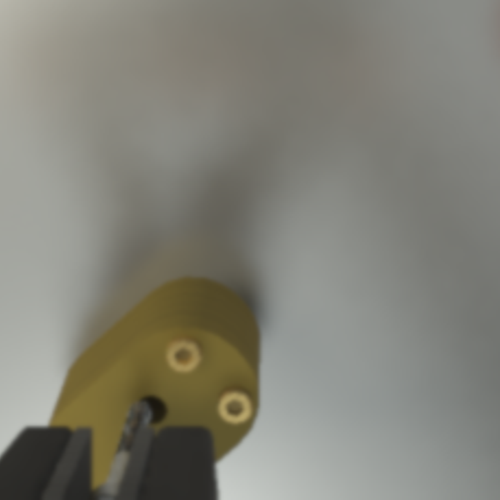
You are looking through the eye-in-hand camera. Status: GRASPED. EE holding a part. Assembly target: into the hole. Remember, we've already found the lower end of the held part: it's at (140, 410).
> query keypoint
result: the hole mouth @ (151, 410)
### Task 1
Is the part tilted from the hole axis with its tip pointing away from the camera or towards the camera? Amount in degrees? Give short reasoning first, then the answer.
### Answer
If it were straight, the part would be seen about 32° from end-on
It's seen about 33° from end-on
Its rear end leans 33 - 32 = 1° away from the camera, so its tip points towards the camera
So: 1° towards
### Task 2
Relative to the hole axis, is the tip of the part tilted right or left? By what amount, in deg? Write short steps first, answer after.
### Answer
Tip at (140, 410)
10 mm back along its center line: (127, 452)
If it were straight, that would be at (131, 452)
The difference has a component of 3.6 px left
At about 7.56 px/mm, that's 3.6 / 7.56 = 0.5 mm
Its rear end leans asin(0.5 / 10) = 3° that way, so its tip points right
So: 3° right
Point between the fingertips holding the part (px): (115, 498)
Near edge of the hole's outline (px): (154, 395)
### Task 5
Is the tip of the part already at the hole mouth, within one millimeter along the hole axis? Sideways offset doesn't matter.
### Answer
Yes
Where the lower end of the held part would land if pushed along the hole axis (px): (140, 409)
